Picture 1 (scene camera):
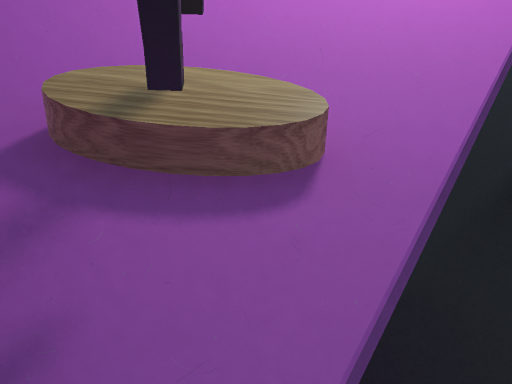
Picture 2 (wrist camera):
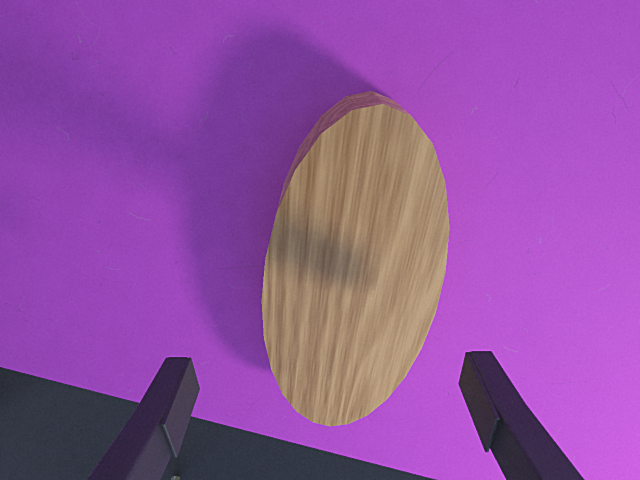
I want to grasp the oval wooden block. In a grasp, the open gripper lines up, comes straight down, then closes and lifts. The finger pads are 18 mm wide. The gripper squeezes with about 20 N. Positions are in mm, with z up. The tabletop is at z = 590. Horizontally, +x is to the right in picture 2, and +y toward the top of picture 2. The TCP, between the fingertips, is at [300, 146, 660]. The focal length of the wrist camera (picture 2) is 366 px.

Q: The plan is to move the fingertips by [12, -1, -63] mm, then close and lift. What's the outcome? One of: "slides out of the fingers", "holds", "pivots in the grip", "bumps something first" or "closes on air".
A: holds

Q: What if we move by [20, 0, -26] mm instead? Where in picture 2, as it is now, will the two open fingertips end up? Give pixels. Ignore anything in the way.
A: [256, 326] and [485, 321]

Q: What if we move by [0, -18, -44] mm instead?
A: [226, 328] and [426, 324]
